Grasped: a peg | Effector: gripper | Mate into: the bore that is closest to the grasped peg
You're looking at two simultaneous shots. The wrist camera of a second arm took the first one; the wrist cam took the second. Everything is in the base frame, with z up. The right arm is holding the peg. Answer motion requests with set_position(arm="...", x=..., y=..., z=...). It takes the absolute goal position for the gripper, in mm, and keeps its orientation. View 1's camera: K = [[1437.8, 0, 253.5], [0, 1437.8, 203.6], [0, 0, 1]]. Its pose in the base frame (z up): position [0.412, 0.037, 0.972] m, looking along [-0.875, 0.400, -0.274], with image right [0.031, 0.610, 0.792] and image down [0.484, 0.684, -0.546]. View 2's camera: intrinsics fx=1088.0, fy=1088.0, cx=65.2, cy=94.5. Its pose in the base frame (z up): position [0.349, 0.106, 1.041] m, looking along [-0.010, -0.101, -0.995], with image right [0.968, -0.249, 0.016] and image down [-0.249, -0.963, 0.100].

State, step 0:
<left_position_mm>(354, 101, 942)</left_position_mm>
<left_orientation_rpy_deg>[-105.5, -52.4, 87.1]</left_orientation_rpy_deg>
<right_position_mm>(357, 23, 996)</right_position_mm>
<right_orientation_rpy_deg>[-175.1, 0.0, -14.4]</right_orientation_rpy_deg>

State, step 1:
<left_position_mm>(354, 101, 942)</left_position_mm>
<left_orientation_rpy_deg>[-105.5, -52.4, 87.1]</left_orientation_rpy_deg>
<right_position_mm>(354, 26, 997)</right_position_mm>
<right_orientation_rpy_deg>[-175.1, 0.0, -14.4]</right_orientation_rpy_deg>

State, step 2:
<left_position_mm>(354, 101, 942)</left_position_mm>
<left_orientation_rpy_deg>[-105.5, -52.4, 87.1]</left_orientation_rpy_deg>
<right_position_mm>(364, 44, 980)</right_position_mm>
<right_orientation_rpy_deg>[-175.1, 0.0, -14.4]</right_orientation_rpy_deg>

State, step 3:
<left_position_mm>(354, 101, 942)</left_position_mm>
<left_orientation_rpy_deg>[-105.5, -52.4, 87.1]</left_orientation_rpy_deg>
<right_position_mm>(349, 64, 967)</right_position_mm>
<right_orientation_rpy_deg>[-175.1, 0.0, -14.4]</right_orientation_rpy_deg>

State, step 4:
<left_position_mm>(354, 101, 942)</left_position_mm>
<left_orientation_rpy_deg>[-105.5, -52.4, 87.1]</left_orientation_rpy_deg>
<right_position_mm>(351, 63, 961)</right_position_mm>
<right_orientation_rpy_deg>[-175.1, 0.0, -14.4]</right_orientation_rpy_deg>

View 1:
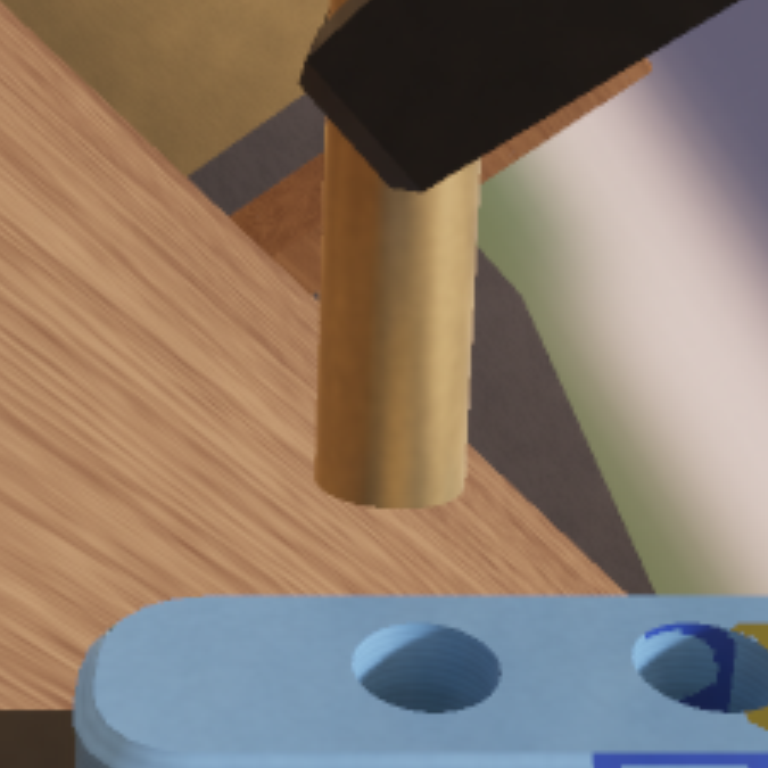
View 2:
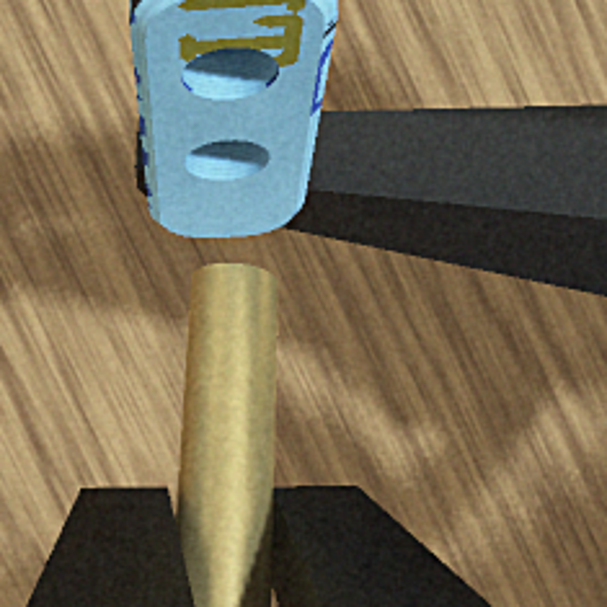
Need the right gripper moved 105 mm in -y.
set_position(arm="right", x=351, y=-42, z=961)

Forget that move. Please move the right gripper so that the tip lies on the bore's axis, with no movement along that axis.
set_position(arm="right", x=351, y=64, z=963)

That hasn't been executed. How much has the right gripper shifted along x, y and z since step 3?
(2, -1, -6)

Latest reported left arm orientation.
[-105.5, -52.4, 87.1]
